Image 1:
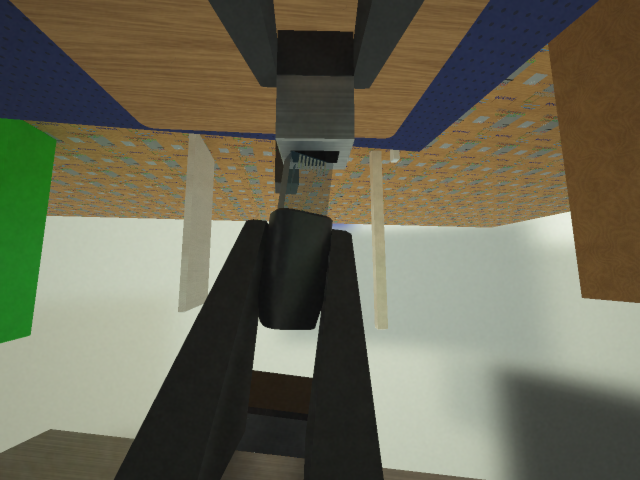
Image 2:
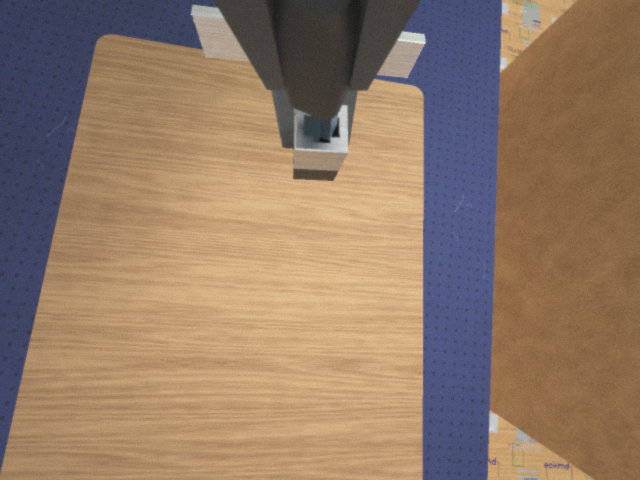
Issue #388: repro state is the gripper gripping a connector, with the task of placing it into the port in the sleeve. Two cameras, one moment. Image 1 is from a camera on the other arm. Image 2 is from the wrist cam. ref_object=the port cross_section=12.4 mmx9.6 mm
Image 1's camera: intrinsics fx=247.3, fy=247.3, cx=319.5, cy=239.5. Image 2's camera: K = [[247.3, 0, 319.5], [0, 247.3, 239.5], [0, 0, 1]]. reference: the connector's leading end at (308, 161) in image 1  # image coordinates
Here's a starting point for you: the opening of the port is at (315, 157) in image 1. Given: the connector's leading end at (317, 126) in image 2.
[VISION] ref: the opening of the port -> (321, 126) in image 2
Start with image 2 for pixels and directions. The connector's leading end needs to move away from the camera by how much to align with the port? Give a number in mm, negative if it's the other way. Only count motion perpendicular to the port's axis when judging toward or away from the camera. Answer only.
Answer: 0.9
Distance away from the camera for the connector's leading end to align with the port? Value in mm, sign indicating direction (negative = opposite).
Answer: 0.9
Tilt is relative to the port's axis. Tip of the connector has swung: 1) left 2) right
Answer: 2
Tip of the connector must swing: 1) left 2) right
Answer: 1
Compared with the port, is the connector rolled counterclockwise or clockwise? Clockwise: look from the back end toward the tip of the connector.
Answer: clockwise
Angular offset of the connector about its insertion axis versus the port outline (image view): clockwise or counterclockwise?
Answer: clockwise
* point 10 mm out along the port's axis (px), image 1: (314, 193)
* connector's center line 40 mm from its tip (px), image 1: (288, 313)
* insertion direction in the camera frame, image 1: [0.00, -0.99, 0.10]
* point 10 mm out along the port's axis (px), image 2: (326, 107)
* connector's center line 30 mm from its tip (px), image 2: (317, 47)
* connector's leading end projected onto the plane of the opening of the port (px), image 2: (317, 127)
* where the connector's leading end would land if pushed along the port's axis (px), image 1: (308, 157)
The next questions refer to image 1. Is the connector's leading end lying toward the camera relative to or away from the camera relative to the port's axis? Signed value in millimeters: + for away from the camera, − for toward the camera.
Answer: 0.6
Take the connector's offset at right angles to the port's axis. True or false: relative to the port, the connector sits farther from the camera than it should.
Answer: True
